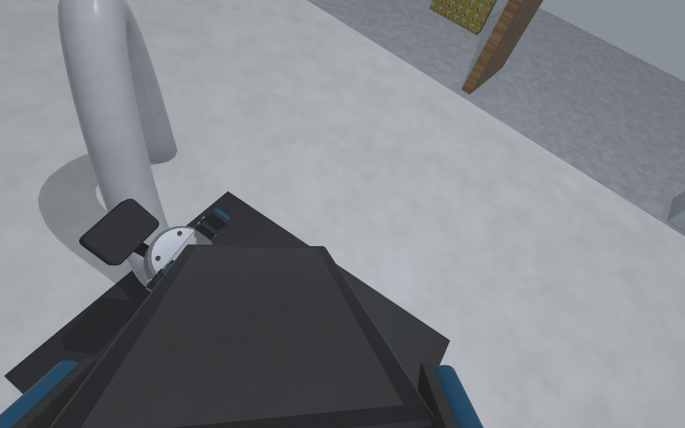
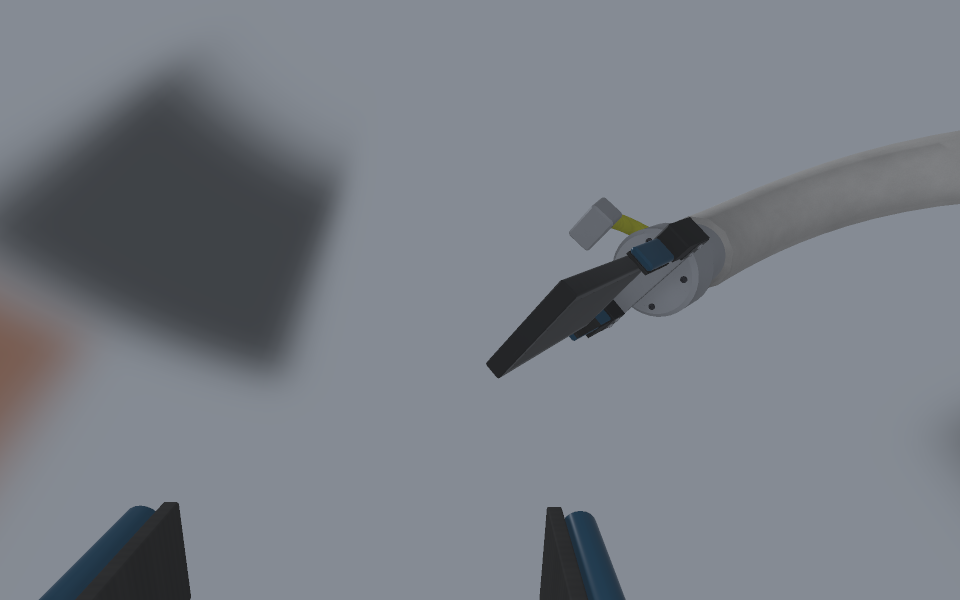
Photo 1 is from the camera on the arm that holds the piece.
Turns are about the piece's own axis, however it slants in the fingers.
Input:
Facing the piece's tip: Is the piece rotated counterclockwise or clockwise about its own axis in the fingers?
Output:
counterclockwise
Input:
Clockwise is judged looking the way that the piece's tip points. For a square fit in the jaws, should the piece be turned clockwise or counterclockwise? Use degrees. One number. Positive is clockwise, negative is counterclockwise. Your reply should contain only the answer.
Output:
-2
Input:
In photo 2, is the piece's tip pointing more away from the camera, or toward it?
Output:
toward
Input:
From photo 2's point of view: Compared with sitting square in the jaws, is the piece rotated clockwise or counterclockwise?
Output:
counterclockwise
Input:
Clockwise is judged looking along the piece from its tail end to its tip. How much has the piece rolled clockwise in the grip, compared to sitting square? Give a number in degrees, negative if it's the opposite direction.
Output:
2
